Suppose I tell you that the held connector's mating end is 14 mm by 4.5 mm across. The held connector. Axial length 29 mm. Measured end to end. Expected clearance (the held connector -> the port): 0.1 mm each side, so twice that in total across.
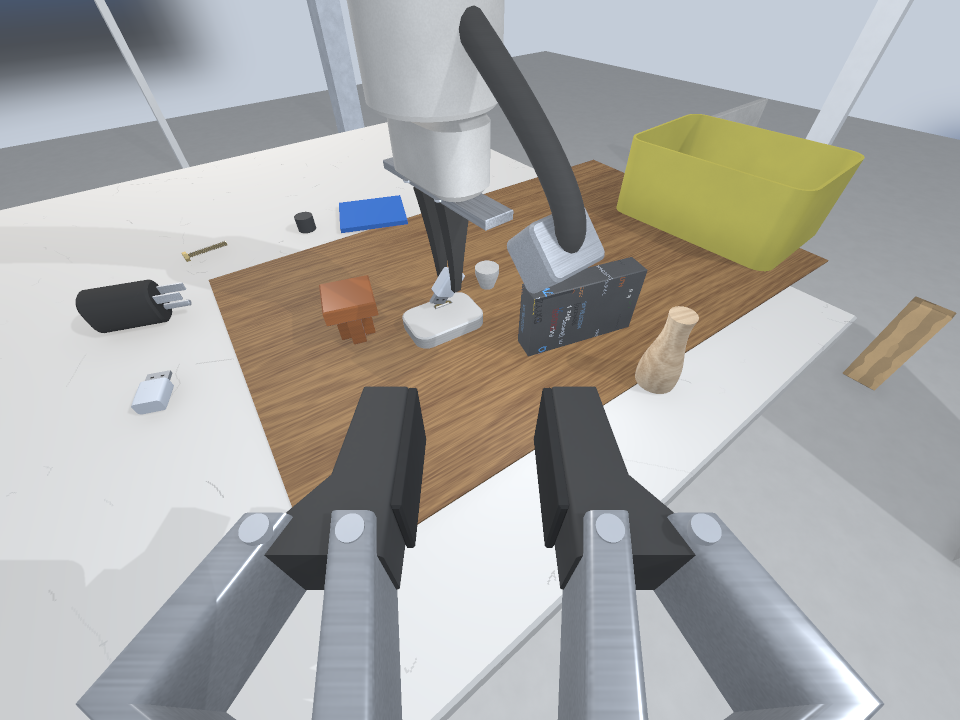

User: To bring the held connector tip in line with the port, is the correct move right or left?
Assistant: Right
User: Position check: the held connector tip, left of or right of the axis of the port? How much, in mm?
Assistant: Left, 5 mm
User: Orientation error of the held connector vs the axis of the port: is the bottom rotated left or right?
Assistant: Left
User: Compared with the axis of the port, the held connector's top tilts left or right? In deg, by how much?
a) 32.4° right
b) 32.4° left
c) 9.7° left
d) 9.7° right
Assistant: a
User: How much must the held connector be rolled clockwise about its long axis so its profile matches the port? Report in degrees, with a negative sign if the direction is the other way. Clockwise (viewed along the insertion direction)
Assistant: 7.2
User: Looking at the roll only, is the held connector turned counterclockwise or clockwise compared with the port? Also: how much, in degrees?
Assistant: Counterclockwise, 7.2°
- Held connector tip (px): (436, 301)
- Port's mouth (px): (442, 304)
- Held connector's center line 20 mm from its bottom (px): (448, 281)
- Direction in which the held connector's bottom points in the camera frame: [-0.52, 0.67, 0.53]
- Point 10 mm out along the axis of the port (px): (441, 293)
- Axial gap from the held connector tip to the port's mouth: 4 mm
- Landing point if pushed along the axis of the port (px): (436, 306)
